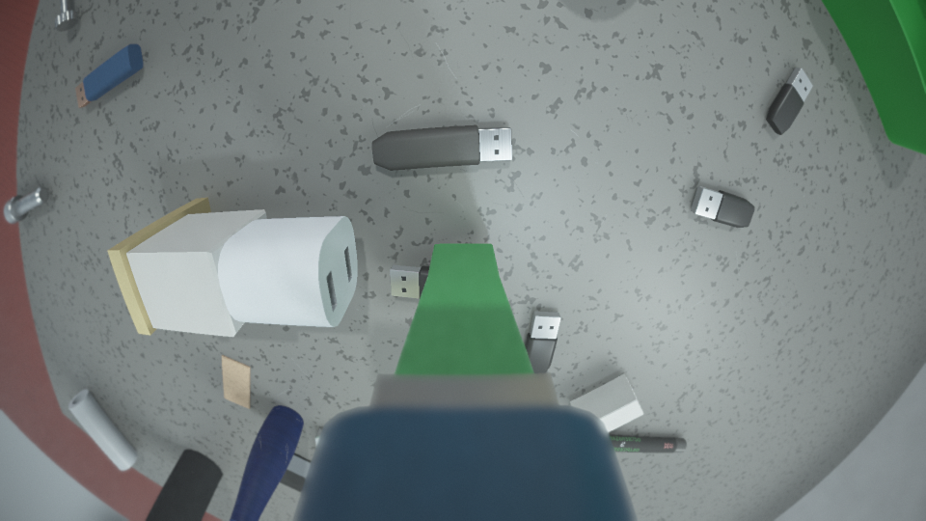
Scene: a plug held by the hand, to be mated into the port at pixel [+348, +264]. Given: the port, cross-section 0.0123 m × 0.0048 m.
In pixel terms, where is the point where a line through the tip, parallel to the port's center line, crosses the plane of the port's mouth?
(365, 280)

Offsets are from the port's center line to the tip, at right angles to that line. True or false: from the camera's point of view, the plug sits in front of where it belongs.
False

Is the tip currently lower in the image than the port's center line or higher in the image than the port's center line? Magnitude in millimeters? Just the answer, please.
5.8 mm lower

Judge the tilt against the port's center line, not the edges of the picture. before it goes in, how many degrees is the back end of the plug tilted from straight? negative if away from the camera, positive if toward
+5°

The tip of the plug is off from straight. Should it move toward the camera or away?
toward

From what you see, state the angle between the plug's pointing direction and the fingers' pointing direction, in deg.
83

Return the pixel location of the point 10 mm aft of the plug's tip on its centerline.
(415, 282)

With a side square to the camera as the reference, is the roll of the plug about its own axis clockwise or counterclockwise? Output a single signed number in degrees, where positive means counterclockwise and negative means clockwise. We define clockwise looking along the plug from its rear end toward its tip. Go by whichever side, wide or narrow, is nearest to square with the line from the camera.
29

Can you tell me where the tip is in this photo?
(391, 280)

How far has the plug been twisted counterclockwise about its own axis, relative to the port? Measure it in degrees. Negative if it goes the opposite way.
0

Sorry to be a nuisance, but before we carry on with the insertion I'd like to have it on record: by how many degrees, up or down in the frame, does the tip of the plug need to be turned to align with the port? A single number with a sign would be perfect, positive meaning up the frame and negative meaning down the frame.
-5°

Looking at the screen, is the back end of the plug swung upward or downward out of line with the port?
downward

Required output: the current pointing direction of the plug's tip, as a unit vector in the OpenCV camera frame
[-0.99, -0.09, 0.09]
